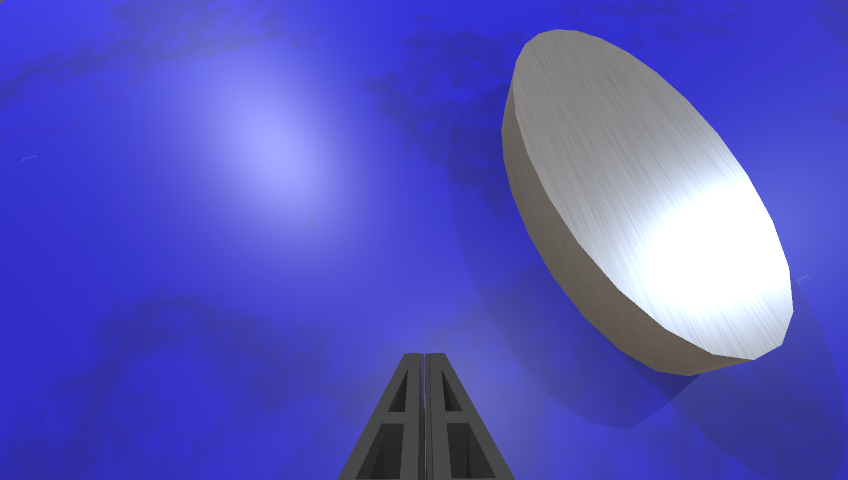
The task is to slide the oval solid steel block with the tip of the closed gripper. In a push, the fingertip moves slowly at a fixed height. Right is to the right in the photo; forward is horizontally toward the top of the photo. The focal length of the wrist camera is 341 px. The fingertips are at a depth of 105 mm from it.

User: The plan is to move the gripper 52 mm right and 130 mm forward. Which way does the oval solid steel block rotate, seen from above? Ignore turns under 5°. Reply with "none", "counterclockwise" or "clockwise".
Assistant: clockwise

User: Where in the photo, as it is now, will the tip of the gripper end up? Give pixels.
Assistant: (527, 100)

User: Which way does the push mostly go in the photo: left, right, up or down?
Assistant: up

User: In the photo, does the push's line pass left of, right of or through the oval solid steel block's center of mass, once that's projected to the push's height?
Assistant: Left of it
